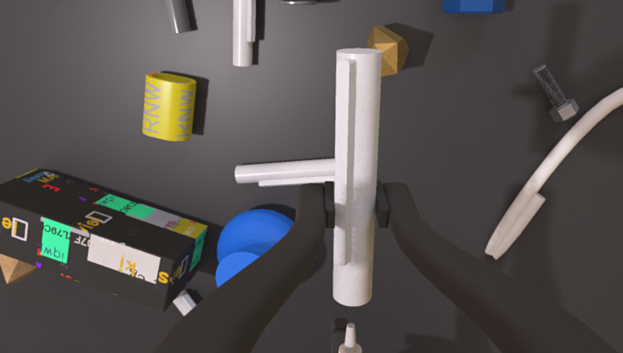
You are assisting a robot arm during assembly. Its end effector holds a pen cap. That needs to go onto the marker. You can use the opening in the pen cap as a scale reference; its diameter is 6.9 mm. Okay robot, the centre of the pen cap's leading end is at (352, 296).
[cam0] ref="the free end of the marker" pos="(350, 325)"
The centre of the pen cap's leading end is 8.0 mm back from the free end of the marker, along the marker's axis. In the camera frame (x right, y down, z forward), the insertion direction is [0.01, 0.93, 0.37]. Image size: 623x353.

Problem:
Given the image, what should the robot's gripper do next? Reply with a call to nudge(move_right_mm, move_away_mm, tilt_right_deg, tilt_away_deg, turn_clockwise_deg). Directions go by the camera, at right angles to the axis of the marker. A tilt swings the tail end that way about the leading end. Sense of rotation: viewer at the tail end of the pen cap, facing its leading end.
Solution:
nudge(-0.2, -0.2, 0, -1, 0)
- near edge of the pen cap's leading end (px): (352, 307)
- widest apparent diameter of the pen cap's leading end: 38 px
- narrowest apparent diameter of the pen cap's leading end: 21 px
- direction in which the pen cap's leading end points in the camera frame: [0.00, 0.94, 0.35]
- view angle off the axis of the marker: 53°
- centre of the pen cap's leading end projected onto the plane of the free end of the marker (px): (351, 325)
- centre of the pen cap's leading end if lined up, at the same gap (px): (351, 296)
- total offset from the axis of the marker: 0.3 mm
